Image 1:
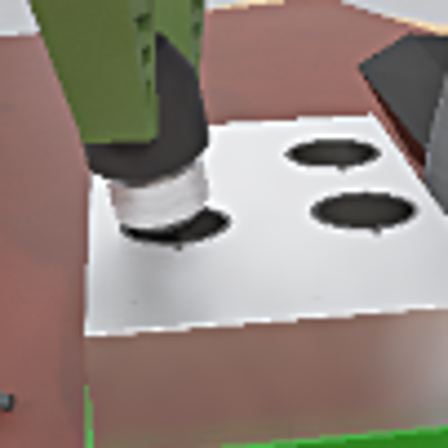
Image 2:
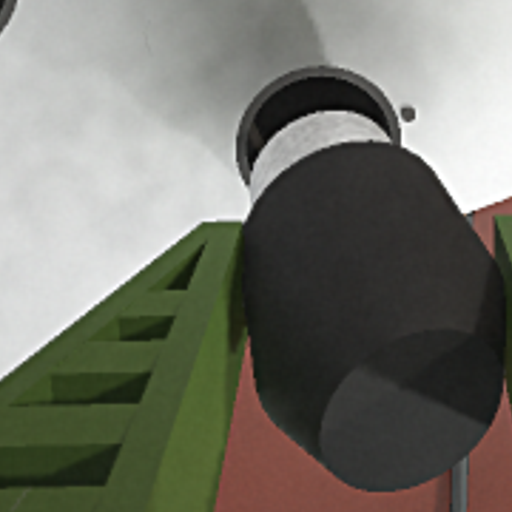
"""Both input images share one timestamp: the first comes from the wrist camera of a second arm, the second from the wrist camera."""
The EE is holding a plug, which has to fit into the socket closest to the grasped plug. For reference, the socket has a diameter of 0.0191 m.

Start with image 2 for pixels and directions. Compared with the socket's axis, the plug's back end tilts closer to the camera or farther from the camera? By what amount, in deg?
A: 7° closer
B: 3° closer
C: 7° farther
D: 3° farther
C
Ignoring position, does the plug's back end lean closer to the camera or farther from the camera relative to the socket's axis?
farther
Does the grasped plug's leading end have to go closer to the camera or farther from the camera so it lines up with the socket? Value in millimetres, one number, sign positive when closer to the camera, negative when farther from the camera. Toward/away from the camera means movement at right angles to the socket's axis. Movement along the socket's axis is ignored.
2.0
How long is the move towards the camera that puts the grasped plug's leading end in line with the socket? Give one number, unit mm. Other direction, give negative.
2.0
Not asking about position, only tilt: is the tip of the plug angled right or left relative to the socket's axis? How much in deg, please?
left, 10°
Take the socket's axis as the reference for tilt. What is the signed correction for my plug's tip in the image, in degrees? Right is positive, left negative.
10°
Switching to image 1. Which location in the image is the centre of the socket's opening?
(175, 224)
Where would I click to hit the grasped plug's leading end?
(165, 214)
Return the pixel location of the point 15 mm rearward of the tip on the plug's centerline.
(148, 145)
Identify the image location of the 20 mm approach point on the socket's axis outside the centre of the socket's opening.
(170, 123)
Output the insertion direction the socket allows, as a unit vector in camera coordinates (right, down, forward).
[0.03, 0.96, 0.29]
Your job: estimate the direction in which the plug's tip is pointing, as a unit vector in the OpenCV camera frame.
[0.17, 0.89, 0.43]
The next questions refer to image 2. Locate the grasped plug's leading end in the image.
(320, 167)
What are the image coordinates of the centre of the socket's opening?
(319, 146)
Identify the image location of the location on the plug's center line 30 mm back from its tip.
(396, 361)
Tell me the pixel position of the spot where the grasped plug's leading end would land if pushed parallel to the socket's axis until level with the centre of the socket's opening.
(319, 160)
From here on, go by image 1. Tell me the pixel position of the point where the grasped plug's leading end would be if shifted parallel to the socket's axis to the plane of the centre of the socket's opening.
(165, 223)
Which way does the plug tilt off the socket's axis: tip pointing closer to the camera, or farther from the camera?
farther
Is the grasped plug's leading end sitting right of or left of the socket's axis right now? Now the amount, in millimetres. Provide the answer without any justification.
left, 1.9 mm
